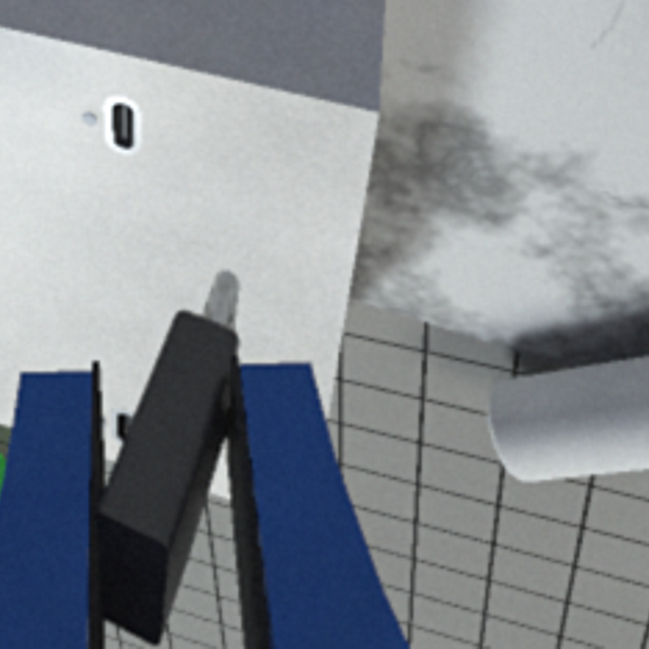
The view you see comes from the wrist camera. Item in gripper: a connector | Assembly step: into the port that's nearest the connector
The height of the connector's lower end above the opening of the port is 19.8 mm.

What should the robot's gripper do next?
Tilt the connector's rear end 9 deg right and 13 deg away from the camera, pivoting on its tip. Move the connector 16 mm left and 7 mm away from the camera. Then push it straight in.
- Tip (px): [225, 302]
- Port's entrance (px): [122, 125]
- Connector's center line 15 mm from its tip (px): [176, 441]
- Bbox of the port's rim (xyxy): [111, 101, 134, 149]
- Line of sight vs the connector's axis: 48 deg
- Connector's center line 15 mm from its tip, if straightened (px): [194, 476]
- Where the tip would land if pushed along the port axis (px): [256, 132]
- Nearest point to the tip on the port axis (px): [72, 284]
